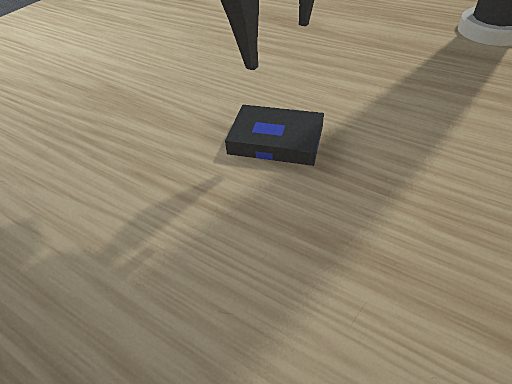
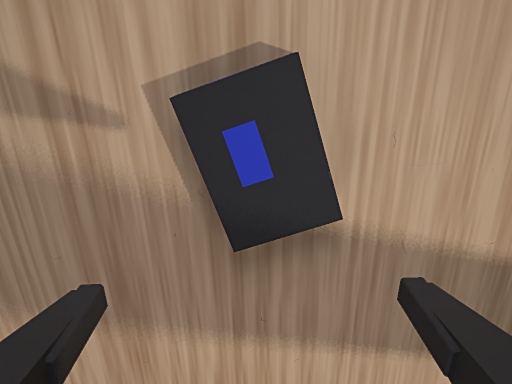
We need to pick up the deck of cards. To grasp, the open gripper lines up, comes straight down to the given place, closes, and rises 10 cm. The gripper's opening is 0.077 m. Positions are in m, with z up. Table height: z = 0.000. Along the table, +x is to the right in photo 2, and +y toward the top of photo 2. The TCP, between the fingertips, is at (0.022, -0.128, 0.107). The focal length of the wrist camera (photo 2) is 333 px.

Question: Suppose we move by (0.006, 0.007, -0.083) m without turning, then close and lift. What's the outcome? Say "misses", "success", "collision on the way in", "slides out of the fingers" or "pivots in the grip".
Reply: misses
